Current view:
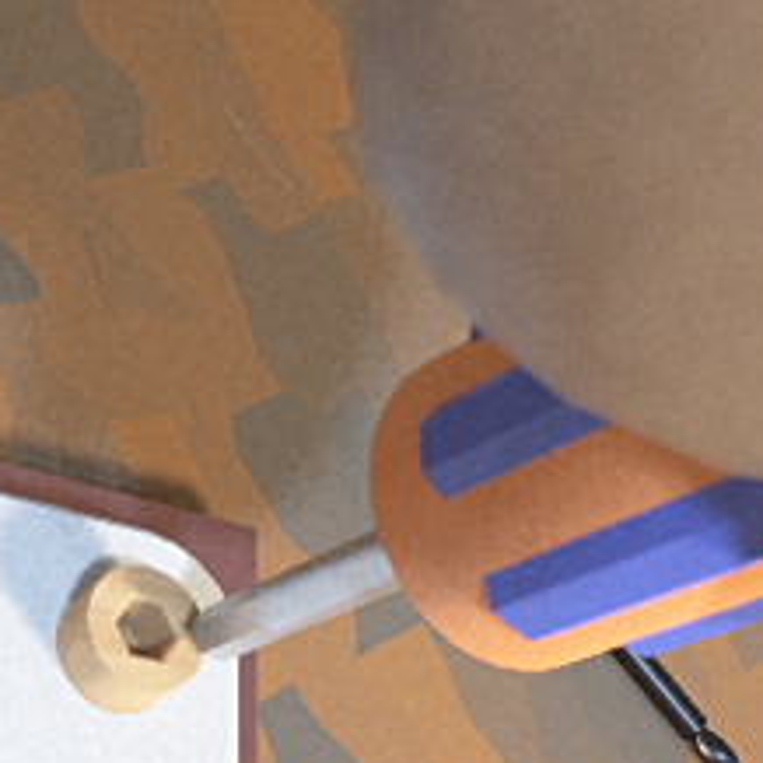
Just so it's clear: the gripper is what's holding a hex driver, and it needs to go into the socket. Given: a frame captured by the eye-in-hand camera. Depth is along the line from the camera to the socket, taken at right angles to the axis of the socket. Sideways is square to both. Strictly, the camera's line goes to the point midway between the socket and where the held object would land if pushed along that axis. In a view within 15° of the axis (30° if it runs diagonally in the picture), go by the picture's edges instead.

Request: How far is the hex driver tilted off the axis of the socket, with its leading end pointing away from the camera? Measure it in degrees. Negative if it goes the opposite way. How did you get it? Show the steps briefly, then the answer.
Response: If it were straight, the hex driver would be seen about 37° from end-on
It's seen about 33° from end-on
Its back end leans 37 - 33 = 4° toward the camera, so its leading end points away from the camera
Answer: 4

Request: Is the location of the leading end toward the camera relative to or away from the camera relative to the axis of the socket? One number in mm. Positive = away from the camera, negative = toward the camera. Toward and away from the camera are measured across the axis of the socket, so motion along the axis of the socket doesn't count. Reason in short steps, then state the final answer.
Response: Leading end at (212, 635), socket at (147, 627)
Gap along the axis ≈ 1.4 mm
Pushed straight in, it lands at (202, 641)
Its miss has a component of 38.0 px away from the camera
Scale that way ≈ 10.55 px/mm
Offset = 38.0 / 10.55 = 3.6 mm
Answer: 3.6

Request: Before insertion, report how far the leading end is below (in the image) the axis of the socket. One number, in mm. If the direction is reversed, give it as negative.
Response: 3.3

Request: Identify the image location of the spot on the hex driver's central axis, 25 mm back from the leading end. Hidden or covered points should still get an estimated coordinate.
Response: (397, 554)

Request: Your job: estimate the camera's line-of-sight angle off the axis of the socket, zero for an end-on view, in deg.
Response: 36 degrees

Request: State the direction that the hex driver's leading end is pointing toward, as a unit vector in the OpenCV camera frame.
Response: [-0.54, 0.33, 0.78]

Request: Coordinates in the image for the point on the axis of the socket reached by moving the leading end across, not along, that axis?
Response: (157, 621)
